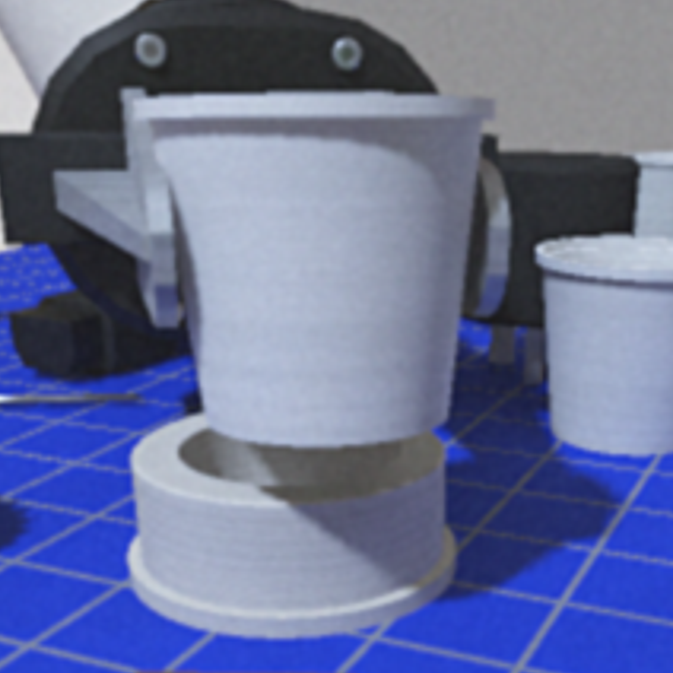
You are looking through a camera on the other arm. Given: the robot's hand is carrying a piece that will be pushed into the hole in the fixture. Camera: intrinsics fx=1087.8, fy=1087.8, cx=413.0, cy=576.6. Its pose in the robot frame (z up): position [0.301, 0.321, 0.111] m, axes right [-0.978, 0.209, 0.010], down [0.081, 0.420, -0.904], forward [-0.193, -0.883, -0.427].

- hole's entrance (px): (290, 446)
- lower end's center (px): (328, 414)
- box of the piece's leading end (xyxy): [207, 389, 446, 445]
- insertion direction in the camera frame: [-0.01, 0.90, 0.43]
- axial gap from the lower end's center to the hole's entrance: 11.2 mm
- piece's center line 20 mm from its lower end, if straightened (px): (324, 262)
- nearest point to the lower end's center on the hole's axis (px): (287, 375)
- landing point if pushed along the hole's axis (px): (330, 492)
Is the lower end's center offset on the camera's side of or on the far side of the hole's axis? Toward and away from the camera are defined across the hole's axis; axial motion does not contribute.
camera's side
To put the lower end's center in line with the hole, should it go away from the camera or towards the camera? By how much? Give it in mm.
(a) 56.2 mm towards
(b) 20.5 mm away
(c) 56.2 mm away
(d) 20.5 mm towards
b
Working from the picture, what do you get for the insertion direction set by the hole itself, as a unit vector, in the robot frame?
[0.00, 0.00, -1.00]
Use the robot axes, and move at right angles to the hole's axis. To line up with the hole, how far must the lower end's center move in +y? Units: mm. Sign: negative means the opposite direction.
-21.0
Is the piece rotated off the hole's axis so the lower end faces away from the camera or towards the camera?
towards
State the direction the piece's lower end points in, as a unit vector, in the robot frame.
[0.00, 0.06, -1.00]
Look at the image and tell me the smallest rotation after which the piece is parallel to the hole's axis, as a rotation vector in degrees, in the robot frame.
[-4, 0, 0]
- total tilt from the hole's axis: 4°
